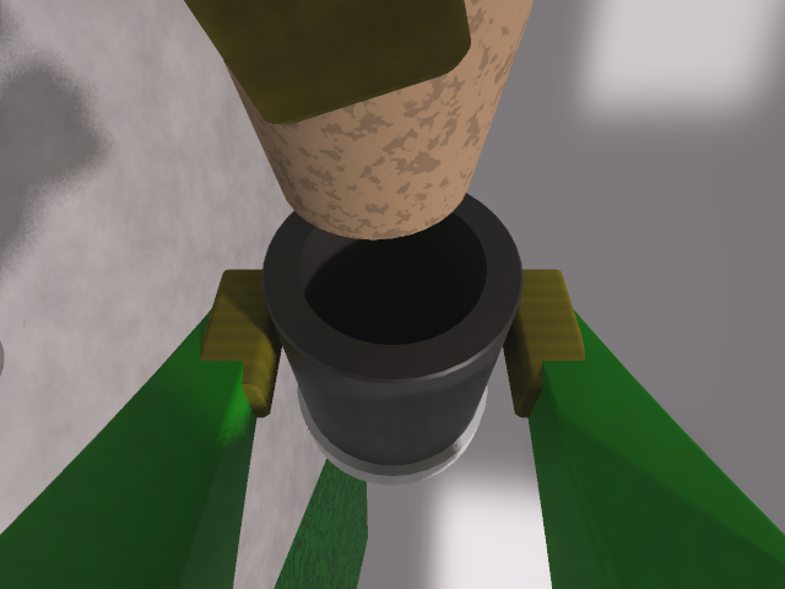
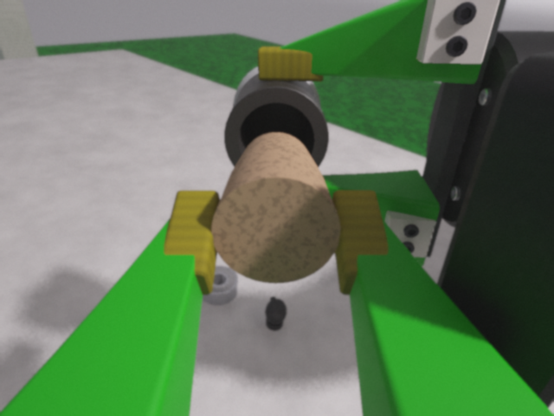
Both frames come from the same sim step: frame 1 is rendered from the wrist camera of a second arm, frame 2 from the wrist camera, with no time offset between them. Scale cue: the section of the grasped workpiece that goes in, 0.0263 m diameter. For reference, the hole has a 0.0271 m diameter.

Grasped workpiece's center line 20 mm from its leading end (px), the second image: [276, 196]
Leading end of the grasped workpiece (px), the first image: [375, 166]
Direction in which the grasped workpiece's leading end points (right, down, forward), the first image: [0.00, 0.56, 0.83]
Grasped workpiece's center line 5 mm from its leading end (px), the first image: [373, 129]
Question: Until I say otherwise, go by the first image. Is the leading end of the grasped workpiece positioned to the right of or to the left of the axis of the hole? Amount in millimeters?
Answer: 2.0 mm left
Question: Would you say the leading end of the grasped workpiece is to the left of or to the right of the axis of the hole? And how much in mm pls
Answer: 2.0 mm left
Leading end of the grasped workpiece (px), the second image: [276, 166]
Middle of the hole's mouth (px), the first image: [392, 261]
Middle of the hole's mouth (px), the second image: [276, 141]
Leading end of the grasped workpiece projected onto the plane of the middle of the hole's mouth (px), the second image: [276, 146]
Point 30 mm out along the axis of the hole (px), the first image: [392, 59]
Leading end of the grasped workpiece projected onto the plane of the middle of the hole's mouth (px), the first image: [378, 261]
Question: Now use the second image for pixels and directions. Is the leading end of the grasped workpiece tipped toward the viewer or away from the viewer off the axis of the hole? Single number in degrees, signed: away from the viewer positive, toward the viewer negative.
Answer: 0
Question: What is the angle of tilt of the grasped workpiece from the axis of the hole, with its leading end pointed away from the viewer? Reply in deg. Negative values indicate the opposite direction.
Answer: 0
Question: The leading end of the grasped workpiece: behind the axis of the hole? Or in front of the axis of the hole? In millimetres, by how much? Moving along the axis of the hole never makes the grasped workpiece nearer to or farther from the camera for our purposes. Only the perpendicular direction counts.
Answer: 2.0 mm behind
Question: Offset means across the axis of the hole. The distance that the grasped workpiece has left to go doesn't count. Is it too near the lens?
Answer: No
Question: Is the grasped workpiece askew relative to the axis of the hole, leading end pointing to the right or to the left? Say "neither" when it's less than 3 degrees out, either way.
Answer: neither
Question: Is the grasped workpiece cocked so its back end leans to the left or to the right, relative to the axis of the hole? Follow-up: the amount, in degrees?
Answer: 0 degrees
